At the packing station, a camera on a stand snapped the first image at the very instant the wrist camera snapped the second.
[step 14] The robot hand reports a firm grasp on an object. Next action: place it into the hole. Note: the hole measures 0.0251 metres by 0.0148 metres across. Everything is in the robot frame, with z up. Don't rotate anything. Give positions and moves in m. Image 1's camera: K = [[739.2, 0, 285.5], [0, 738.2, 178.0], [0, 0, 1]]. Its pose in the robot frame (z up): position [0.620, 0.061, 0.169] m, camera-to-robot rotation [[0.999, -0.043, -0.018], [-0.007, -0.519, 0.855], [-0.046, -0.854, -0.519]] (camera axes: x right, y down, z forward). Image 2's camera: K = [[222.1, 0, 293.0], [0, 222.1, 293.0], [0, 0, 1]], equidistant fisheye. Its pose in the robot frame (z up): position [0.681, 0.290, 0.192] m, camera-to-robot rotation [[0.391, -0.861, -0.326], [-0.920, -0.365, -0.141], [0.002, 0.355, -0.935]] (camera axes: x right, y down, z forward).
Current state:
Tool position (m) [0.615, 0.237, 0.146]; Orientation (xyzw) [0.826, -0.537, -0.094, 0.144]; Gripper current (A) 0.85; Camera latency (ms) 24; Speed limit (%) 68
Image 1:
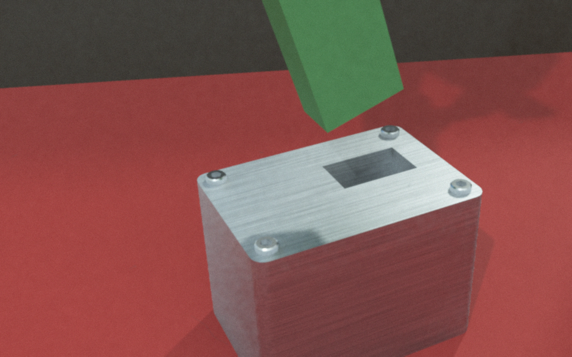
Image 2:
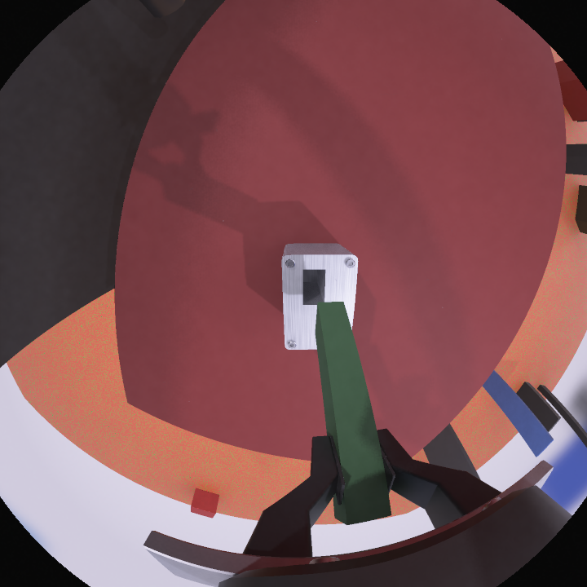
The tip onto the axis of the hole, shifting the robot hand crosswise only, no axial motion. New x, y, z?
[0.621, 0.246, 0.146]
